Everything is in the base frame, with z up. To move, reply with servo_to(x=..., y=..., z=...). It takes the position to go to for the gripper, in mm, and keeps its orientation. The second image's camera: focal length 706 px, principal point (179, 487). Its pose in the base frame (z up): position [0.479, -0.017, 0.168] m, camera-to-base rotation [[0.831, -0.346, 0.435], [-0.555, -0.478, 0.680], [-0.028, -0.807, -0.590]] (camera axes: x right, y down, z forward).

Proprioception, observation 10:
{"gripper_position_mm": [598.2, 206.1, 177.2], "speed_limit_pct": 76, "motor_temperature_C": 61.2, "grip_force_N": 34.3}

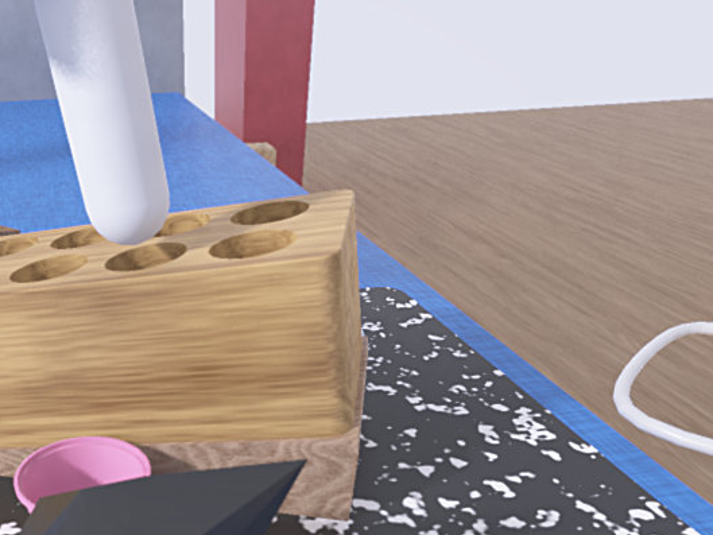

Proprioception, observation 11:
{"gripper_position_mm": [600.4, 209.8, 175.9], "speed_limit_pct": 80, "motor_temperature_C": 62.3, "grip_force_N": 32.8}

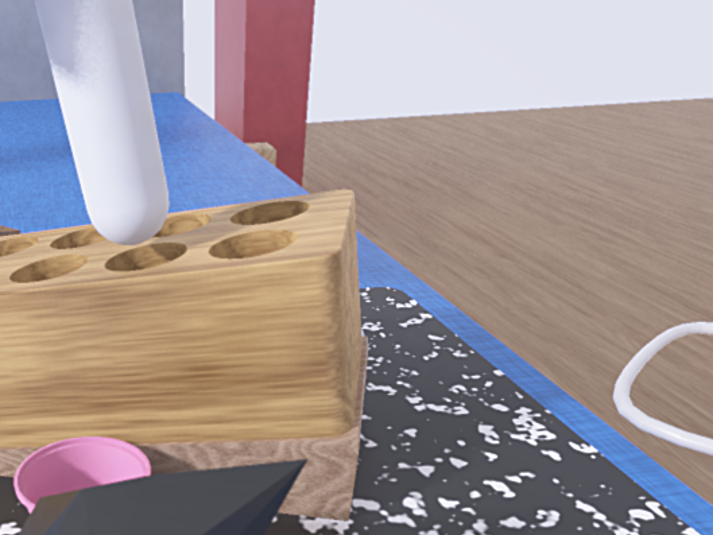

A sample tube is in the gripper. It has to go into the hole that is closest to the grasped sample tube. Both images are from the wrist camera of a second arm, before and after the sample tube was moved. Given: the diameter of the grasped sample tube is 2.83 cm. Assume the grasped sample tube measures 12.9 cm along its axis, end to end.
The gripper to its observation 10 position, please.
servo_to(x=598.2, y=206.1, z=177.2)

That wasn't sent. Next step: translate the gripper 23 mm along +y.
servo_to(x=600.4, y=232.8, z=175.9)
